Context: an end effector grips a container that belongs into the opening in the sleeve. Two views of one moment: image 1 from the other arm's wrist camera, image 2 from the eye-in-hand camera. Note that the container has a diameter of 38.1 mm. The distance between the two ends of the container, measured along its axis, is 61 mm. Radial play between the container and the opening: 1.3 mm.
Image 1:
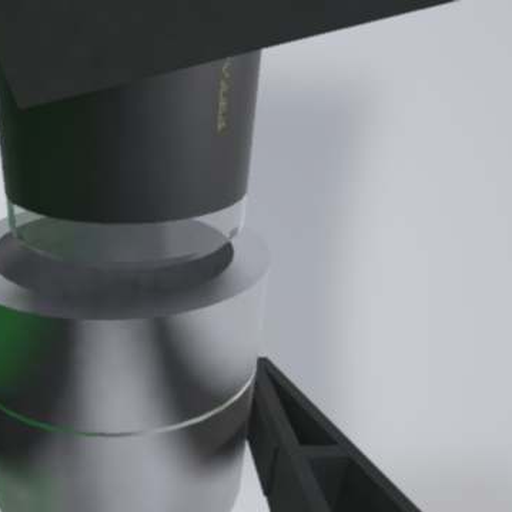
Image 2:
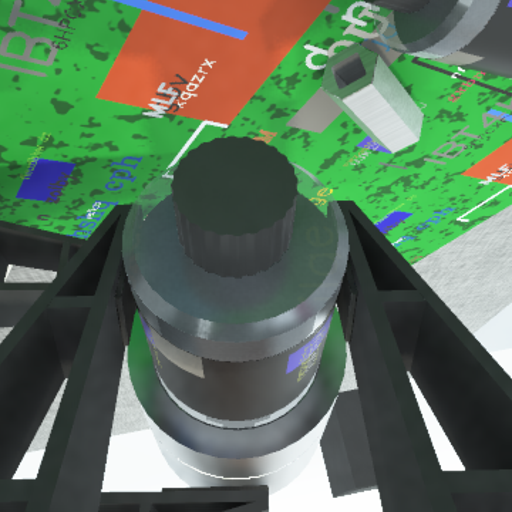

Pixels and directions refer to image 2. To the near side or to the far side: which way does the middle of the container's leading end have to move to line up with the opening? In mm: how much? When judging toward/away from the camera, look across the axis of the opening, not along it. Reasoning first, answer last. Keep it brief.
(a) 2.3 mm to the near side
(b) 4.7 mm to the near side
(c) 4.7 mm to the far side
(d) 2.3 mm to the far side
Image 2: leading end at (236, 343), opening at (236, 339)
Image 1: leading end at (125, 227), opening at (111, 246)
Let g be the gap along the axis, d the offset away from image 2's camera, and s the offset to the right in image 2
s ≈ 0.0 mm
In image 2 it looks -0.9 mm out along the axis: 0.39 g + 0.92 d = -0.9
In image 1 it looks 3.0 mm out along the axis: 0.93 g + 0.37 s = 3.0
Solving: g = 3.2 mm, d = -2.3 mm
Answer: d
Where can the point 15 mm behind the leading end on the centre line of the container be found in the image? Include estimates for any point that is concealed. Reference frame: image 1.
(125, 133)
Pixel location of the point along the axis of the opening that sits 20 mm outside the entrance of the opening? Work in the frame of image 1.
(109, 121)
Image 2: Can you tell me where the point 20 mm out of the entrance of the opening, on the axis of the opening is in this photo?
(236, 301)
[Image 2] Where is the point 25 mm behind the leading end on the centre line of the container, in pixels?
(236, 293)
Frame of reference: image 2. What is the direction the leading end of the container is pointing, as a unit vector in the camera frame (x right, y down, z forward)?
[0.01, 0.63, 0.77]
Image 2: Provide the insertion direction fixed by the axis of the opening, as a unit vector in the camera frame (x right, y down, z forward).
[0.01, 0.63, 0.77]
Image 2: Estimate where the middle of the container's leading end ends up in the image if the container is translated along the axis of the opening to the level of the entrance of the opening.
(237, 349)
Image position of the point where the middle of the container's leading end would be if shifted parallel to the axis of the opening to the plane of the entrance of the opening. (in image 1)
(125, 245)
